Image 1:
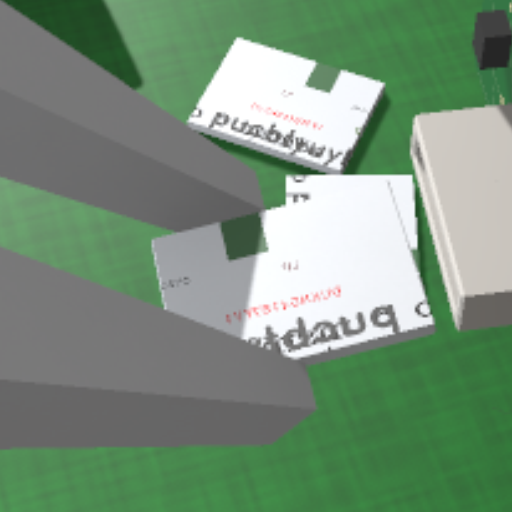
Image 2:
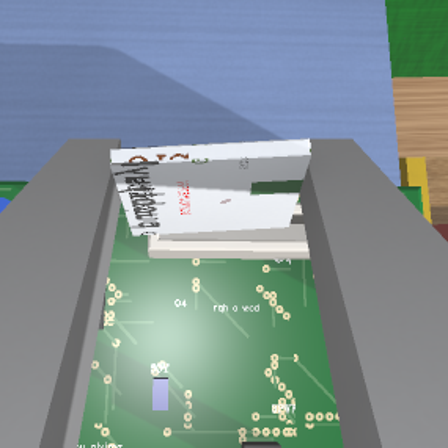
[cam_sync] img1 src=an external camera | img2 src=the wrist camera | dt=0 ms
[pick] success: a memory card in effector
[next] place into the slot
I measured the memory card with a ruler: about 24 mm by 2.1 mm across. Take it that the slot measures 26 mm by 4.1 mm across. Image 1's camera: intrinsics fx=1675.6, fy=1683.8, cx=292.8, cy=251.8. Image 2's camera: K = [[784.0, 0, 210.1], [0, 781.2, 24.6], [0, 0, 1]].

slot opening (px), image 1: (434, 220)
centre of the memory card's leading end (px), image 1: (411, 253)
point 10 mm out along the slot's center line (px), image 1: (358, 229)
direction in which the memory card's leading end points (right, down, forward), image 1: [0.97, -0.24, 0.02]
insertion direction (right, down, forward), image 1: [0.99, -0.12, 0.10]
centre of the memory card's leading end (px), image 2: (210, 225)
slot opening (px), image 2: (240, 225)
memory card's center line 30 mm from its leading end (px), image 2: (210, 157)
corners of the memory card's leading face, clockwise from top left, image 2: (132, 222), (287, 214), (288, 227), (133, 236)
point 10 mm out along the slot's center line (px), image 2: (247, 217)
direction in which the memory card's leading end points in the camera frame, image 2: [0.00, 0.50, 0.87]
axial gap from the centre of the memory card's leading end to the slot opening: 4.0 mm
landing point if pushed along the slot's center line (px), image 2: (209, 228)
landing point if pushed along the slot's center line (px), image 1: (442, 249)

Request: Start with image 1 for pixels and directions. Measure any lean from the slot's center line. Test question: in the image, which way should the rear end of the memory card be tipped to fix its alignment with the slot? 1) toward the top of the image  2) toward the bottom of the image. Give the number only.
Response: 1

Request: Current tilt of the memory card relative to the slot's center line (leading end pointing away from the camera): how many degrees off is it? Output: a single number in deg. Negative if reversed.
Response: -5

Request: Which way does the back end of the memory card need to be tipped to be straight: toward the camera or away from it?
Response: The back end needs to be tipped toward the camera.

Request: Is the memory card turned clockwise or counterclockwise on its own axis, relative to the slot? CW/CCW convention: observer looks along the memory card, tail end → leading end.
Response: counterclockwise

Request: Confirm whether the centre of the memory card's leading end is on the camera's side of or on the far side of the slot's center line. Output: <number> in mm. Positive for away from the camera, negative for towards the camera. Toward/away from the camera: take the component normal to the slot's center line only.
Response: -3.3

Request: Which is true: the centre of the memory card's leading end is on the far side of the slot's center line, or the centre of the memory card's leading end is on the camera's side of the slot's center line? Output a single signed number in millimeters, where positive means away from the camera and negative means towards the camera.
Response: -3.3

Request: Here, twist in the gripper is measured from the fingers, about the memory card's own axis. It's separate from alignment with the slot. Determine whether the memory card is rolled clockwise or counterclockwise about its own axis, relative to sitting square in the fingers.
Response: counterclockwise

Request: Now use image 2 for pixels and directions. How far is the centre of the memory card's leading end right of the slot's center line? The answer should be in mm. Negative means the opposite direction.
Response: -5.1

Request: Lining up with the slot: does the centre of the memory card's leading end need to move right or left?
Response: right
